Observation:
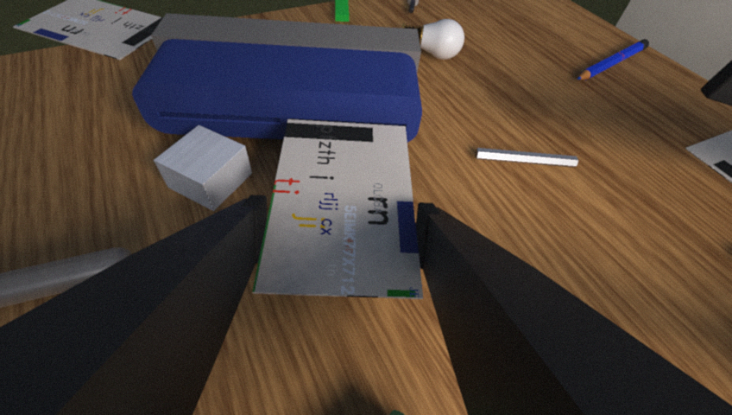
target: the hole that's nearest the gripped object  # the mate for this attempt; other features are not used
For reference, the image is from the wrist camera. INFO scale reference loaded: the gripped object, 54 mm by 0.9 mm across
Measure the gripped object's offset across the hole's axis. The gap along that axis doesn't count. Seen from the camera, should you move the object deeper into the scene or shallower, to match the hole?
Deeper
